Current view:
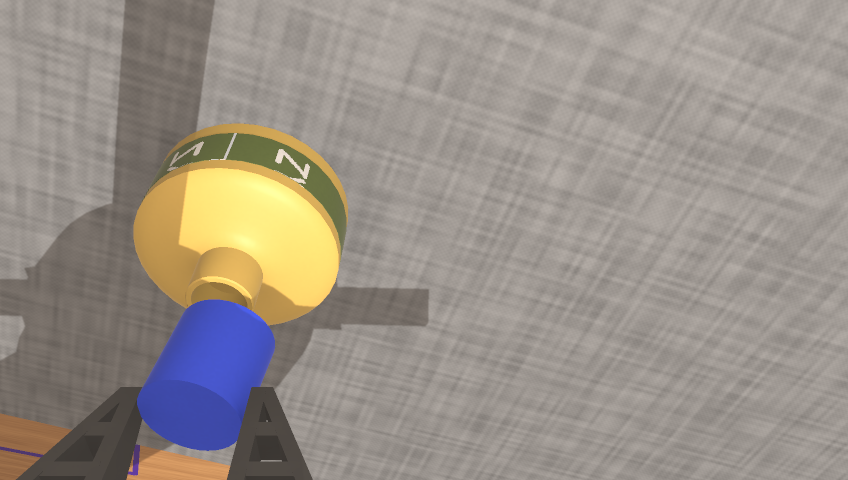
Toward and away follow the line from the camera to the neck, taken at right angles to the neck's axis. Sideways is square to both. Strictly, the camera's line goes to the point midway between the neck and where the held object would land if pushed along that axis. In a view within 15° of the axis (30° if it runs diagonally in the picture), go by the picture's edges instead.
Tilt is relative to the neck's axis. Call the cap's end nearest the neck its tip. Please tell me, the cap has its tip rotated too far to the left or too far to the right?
Too far to the right.
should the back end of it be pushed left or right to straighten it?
right
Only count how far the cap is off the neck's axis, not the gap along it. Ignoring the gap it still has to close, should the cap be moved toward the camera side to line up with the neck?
Yes
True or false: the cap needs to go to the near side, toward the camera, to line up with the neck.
True
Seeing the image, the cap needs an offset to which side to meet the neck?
The left
